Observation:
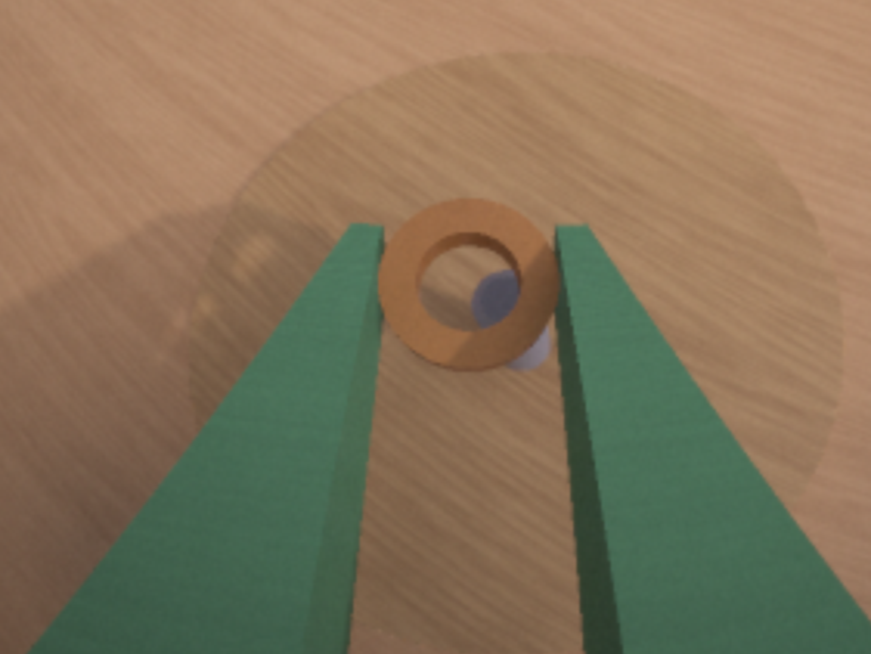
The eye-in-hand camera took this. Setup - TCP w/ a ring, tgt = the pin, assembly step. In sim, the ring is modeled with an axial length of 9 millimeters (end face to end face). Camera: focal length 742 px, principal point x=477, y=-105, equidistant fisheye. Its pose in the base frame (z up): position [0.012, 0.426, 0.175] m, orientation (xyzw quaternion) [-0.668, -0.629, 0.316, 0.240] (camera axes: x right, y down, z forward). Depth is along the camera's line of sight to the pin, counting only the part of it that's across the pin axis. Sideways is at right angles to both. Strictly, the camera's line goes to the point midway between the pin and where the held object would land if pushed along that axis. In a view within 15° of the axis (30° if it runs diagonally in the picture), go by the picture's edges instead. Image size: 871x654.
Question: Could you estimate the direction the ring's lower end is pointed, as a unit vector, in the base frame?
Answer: [-0.08, -0.12, -0.99]
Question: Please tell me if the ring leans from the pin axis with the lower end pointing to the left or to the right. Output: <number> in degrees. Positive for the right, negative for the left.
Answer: -4.8
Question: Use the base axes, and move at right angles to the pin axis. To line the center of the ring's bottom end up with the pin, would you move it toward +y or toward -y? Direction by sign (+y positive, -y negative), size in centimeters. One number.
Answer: 0.5
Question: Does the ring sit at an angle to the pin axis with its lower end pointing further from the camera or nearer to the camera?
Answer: further
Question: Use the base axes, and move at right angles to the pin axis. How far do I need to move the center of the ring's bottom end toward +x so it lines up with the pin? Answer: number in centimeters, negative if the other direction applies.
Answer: -0.2
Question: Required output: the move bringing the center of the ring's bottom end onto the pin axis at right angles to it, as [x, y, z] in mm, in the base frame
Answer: [-2.1, 4.7, 0.0]
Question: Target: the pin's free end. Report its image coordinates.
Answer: x=506, y=299
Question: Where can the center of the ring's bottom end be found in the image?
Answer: x=469, y=292
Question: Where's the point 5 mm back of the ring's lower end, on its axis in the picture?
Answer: x=468, y=285
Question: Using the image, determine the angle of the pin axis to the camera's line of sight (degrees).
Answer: 15.9 degrees
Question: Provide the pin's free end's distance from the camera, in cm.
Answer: 13.4 cm
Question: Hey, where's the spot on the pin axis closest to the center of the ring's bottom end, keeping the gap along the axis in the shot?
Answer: x=498, y=278
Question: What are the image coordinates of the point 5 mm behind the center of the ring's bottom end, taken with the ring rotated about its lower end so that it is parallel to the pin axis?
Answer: x=464, y=283
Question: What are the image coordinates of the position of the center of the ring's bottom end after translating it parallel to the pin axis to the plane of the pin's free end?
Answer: x=479, y=312
